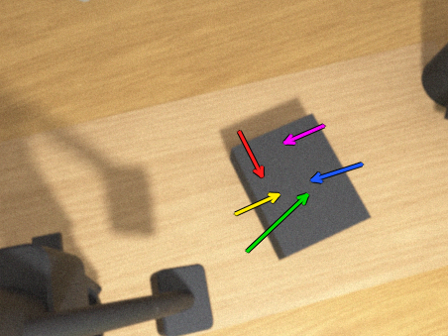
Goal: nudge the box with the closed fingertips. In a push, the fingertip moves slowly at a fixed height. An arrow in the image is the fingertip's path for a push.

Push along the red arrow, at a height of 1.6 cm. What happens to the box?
It slides, and turns counterclockwise by about 15° (seen from above).
